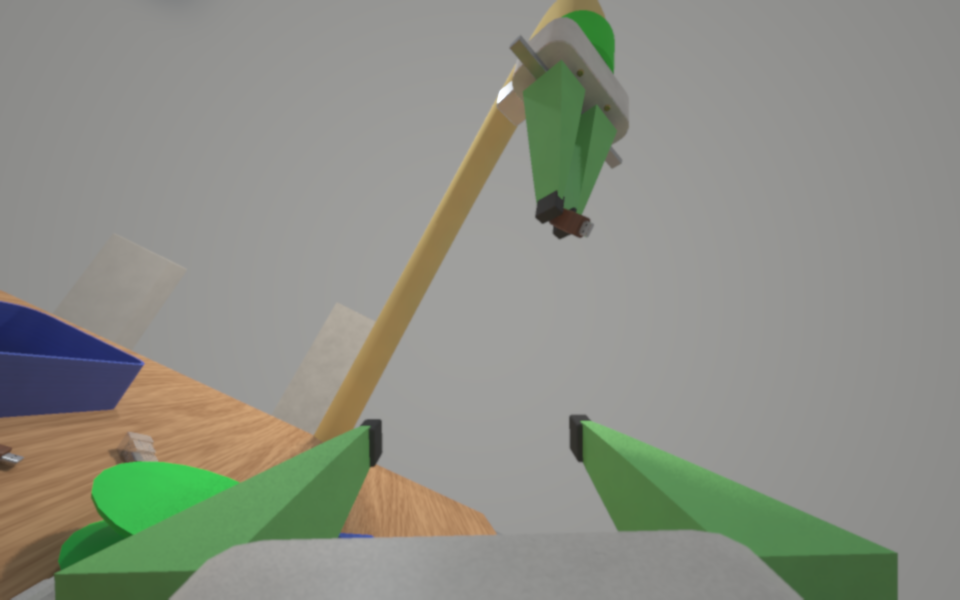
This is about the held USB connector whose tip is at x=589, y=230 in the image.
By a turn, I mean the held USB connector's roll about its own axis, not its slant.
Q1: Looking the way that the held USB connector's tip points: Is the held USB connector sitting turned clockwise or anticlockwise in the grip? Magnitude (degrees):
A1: 16° clockwise
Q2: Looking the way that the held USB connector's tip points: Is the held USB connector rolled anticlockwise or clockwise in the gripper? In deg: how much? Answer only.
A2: 16° clockwise
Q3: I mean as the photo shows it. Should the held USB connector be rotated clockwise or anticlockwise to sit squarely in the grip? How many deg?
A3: 16° clockwise
